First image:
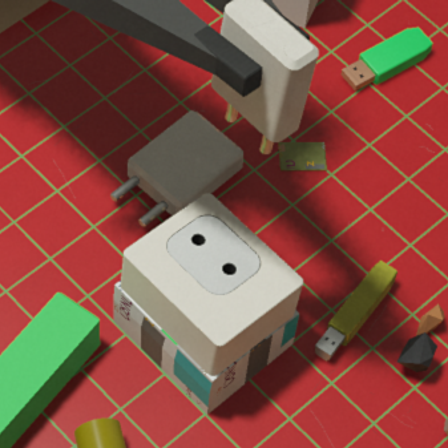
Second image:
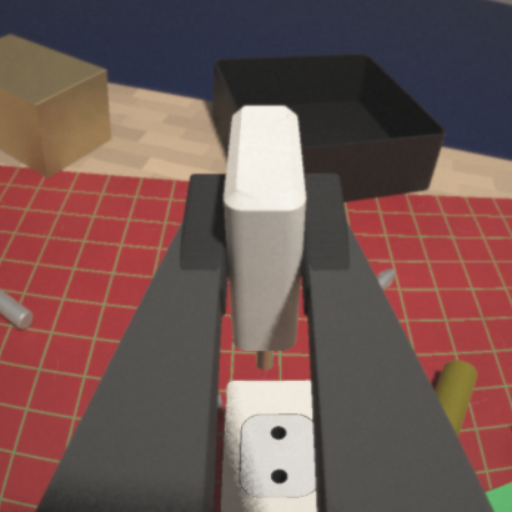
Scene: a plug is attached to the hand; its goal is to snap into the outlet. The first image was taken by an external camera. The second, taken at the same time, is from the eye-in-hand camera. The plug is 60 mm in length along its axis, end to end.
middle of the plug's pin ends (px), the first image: [248, 134]
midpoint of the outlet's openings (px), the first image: [213, 254]
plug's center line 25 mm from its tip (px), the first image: [257, 92]
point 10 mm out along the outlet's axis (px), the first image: [216, 240]
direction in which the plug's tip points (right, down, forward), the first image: [-0.12, 0.51, 0.85]
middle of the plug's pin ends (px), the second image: [264, 335]
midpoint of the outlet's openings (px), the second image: [279, 454]
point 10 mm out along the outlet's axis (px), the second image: [279, 443]
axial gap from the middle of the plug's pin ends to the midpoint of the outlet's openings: 77.3 mm
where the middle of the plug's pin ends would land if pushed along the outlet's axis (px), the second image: [264, 452]
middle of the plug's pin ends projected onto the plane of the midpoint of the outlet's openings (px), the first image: [224, 248]

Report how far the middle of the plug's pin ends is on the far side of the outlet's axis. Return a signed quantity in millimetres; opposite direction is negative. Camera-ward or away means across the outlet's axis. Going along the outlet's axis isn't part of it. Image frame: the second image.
0.6

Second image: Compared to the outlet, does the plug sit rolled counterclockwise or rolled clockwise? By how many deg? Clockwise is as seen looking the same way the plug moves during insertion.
0.0°
